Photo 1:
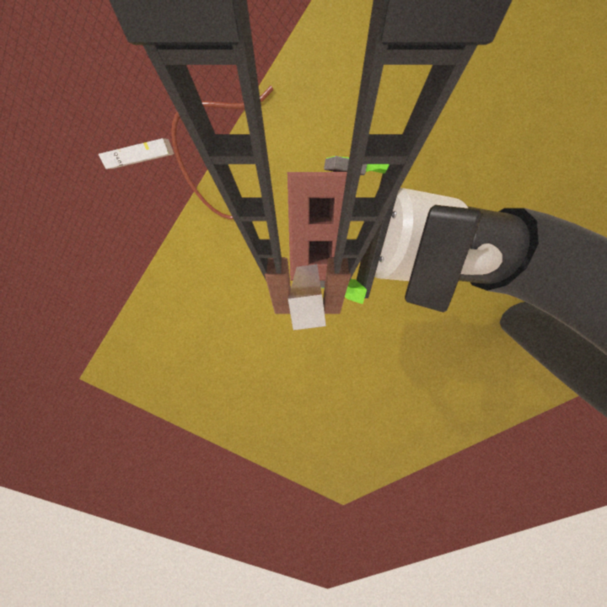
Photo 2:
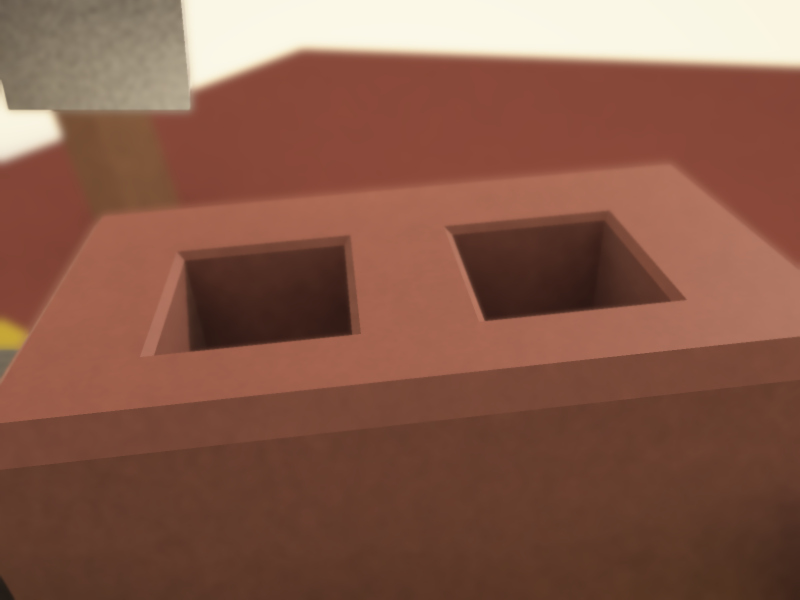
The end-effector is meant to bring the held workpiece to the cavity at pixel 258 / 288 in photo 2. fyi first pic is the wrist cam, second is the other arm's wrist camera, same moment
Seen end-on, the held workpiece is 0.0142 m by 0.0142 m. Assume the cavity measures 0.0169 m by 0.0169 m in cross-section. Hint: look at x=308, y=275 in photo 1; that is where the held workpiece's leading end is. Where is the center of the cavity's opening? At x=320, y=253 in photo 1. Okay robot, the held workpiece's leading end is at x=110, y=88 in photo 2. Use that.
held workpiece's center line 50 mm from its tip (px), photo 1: x=307, y=296
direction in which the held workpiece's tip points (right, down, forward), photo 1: [0.01, -0.34, 0.94]
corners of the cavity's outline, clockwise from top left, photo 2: x=182, y=254, x=343, y=239, x=351, y=329, x=150, y=350
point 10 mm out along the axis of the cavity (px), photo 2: x=239, y=190
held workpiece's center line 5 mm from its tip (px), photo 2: x=102, y=30
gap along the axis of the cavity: 17 mm
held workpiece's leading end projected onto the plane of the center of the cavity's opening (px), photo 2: x=157, y=253
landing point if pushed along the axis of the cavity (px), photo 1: x=308, y=268
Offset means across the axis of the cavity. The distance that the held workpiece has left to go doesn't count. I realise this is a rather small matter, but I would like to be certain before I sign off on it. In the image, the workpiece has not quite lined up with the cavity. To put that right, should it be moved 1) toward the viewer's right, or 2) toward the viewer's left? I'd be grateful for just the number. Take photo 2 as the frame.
1
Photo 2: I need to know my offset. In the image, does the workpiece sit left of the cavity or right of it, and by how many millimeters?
Left of it, 9 mm
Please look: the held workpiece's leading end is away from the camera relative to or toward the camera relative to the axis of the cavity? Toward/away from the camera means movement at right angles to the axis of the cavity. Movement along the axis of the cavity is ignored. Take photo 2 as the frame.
away
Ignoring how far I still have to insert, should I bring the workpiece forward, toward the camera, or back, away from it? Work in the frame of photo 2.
I should bring it forward.
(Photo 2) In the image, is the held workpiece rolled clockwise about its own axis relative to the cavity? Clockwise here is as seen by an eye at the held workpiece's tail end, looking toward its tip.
no
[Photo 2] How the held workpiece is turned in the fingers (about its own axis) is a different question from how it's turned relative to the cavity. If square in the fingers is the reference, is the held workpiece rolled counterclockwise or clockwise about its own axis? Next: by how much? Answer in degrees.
counterclockwise, 8.0°
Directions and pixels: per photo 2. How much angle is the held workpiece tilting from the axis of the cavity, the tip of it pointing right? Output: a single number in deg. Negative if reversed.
-7.0
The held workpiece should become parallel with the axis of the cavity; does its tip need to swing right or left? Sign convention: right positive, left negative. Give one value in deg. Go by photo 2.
7.0
